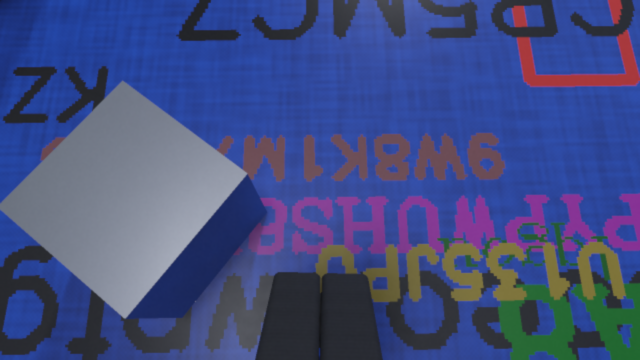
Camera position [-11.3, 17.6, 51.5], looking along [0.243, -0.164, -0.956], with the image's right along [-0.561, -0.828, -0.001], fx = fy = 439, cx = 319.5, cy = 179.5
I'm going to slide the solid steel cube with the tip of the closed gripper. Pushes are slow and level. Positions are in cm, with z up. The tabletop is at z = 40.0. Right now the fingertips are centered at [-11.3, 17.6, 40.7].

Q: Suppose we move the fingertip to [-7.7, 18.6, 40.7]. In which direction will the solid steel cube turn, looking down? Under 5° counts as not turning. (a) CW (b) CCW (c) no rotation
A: b
